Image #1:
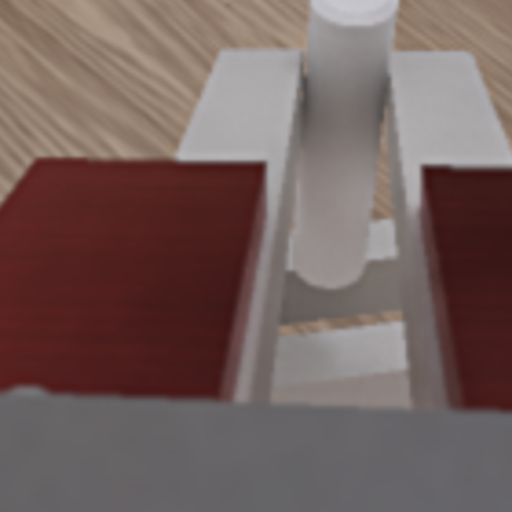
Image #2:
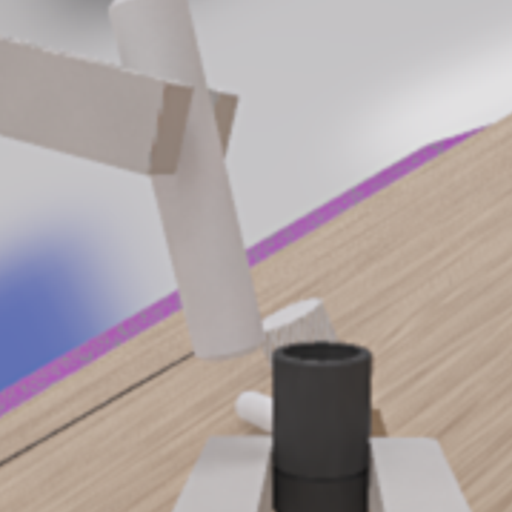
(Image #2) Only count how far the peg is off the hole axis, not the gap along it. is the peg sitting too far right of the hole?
no
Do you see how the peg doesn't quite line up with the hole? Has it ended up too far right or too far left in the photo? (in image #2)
It's ended up too far left.
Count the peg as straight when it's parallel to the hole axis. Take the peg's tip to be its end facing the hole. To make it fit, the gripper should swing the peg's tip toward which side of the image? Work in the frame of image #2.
Left
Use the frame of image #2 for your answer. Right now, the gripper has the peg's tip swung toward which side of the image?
Right
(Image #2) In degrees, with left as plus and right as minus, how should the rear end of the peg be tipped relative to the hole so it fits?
-12°
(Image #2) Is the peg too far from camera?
No
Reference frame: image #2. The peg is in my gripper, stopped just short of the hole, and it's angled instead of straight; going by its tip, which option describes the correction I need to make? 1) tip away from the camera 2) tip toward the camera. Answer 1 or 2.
1
